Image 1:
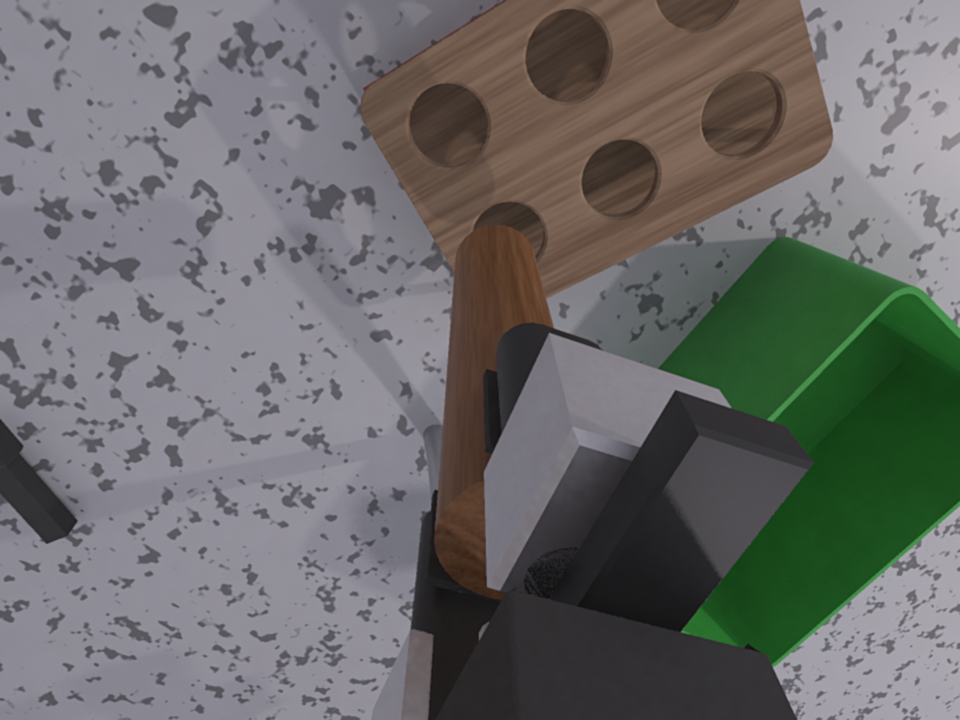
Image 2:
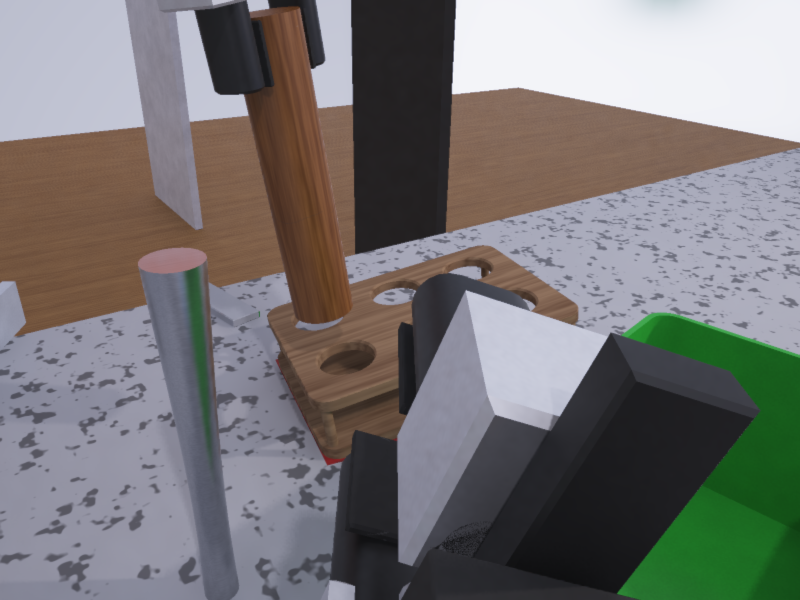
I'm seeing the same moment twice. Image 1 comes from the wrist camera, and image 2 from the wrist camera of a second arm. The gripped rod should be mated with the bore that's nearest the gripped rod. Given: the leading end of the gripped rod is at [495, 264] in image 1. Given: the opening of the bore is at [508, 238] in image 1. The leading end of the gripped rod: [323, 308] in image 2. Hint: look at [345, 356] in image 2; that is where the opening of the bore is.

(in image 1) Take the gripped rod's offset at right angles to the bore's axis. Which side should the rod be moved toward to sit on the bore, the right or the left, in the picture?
right

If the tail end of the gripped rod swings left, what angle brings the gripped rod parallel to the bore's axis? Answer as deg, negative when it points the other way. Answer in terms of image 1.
0.0
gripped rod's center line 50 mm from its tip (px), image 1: [501, 329]
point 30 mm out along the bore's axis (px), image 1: [513, 266]
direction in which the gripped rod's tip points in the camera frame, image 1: [-0.01, -0.48, 0.88]
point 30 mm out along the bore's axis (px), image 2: [335, 302]
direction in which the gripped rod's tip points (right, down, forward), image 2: [0.12, 0.86, 0.49]
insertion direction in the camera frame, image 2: [0.12, 0.86, 0.49]
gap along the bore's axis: 0.027 m
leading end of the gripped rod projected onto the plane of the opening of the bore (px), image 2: [333, 357]
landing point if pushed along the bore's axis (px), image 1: [492, 239]
